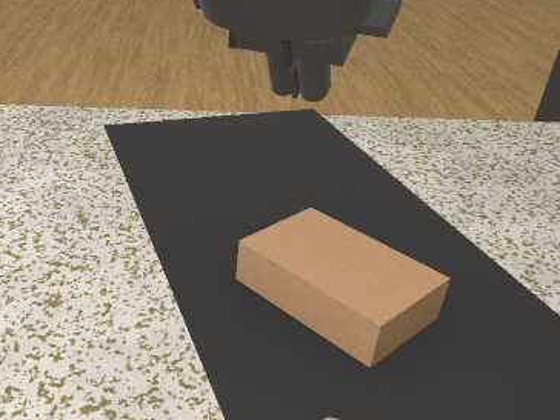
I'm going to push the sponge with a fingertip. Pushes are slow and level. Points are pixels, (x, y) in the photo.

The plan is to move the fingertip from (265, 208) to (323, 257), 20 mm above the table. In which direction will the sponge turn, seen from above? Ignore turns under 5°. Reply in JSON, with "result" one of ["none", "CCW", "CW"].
{"result": "none"}
